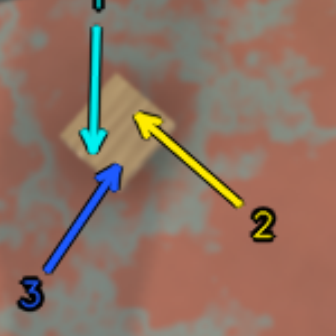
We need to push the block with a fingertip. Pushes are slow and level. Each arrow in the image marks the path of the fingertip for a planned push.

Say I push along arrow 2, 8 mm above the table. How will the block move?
It slides, and turns counterclockwise by about 40° (seen from above).
